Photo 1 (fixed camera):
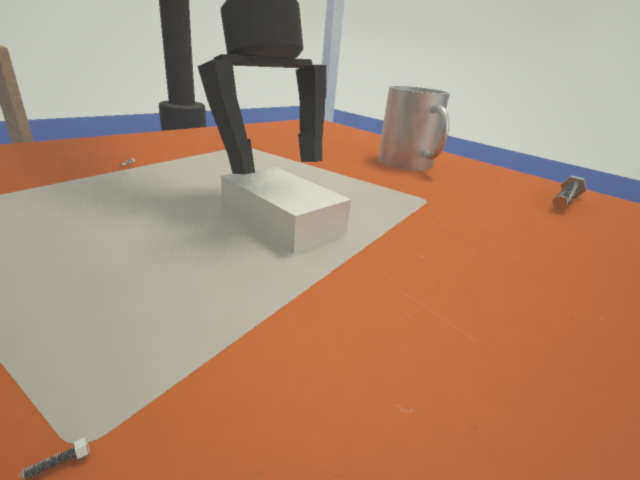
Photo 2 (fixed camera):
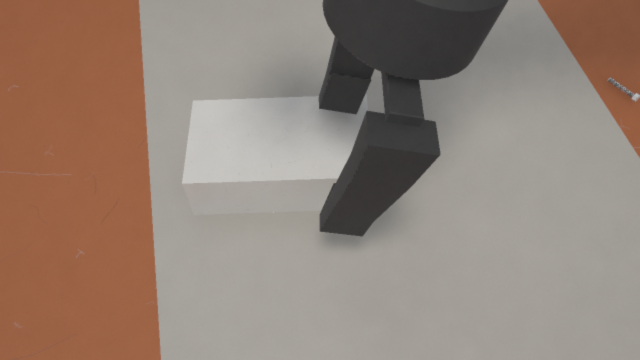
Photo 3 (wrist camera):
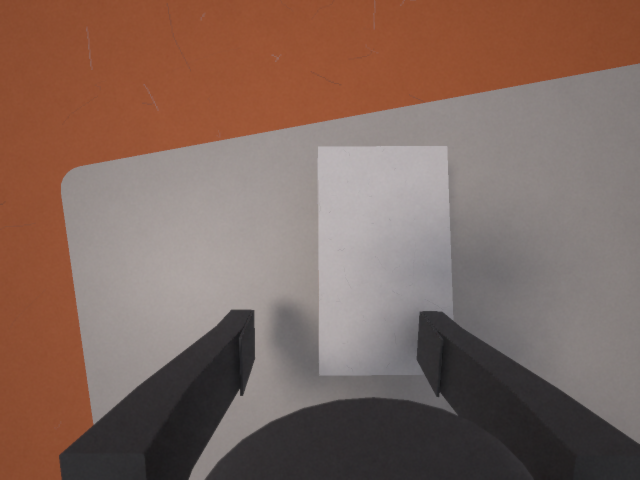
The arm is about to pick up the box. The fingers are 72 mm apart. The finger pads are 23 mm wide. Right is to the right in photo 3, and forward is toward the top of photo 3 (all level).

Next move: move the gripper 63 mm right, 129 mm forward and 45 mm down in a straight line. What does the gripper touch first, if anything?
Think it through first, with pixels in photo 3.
Path of the gripper's tip: (336, 335) to (437, 100)
Height above the table: 38 mm to -7 mm
After 9 mm, a finger hits the box at (423, 340).
Answer: The box
